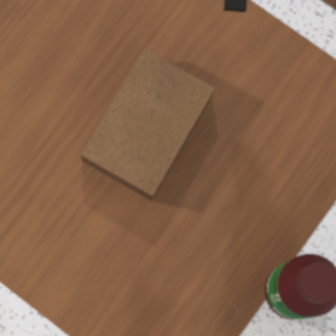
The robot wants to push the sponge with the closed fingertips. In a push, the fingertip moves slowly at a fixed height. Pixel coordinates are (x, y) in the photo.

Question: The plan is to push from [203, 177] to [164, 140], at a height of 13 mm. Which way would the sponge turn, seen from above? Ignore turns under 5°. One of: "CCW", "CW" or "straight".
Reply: straight
